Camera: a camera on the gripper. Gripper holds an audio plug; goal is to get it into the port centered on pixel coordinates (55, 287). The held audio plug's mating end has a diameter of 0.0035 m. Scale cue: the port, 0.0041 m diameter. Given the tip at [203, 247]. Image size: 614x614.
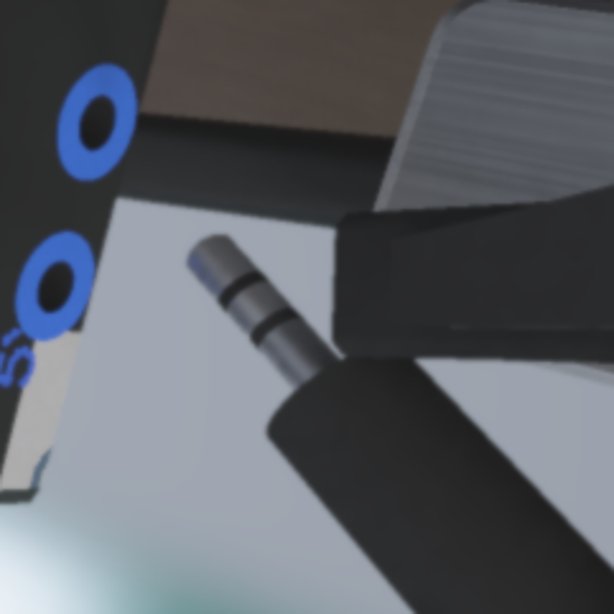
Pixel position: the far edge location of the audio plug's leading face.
[212, 249]
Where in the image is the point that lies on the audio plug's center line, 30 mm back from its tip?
[516, 598]
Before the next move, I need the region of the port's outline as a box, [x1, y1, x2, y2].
[36, 260, 74, 313]
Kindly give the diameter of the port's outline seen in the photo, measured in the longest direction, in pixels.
56 px
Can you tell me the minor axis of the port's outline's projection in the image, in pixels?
34 px
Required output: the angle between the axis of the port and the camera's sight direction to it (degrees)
53 degrees
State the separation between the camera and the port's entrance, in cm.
10.9 cm
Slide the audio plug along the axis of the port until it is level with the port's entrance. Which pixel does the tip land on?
[120, 226]
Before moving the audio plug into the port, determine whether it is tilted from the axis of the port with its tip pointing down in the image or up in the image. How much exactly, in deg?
up, 31 degrees
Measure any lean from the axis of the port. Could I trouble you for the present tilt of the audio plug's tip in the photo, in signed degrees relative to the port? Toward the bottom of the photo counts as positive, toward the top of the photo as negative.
-31°
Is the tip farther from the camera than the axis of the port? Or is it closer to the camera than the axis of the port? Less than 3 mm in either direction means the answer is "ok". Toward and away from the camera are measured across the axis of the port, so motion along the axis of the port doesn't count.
farther
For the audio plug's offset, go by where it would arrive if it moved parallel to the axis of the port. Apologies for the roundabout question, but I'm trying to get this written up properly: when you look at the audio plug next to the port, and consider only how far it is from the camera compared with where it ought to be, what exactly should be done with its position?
Move it closer to the camera
